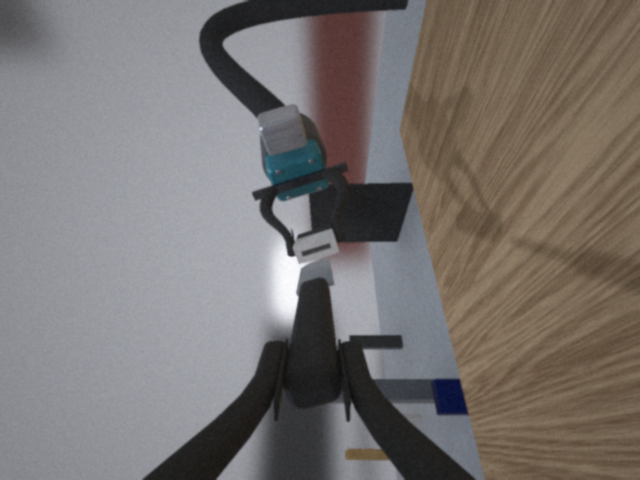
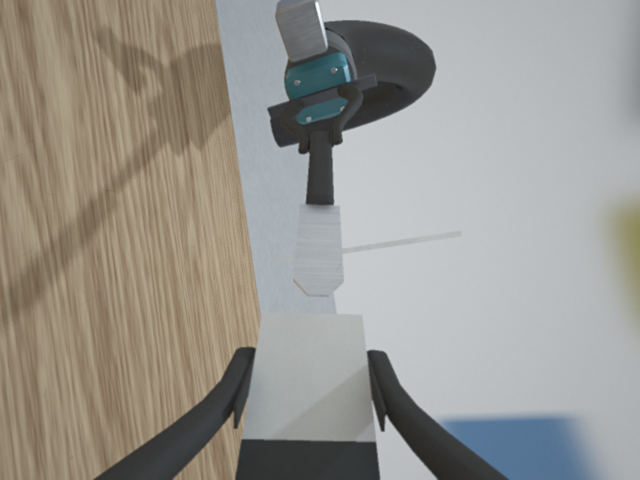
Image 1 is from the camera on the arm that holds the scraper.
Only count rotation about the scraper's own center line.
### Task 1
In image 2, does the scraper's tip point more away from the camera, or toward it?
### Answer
Toward
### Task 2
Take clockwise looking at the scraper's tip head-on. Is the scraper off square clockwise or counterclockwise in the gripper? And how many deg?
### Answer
Clockwise, 18 degrees
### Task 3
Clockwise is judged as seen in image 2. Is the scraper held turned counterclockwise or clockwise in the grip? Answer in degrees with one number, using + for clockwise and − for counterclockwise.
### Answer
+18
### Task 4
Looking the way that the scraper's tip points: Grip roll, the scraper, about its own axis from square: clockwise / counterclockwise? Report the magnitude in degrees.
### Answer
Counterclockwise, 18 degrees
